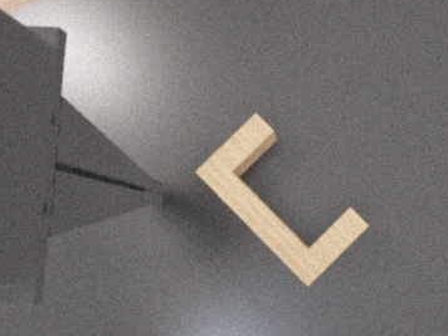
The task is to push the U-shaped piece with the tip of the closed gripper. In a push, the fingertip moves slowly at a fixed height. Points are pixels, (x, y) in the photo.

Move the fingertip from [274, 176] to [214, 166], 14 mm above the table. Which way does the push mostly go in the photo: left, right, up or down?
left

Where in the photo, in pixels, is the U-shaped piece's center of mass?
[275, 208]

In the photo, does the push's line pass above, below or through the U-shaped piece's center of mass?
Above it

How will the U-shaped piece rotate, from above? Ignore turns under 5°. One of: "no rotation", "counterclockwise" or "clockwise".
counterclockwise
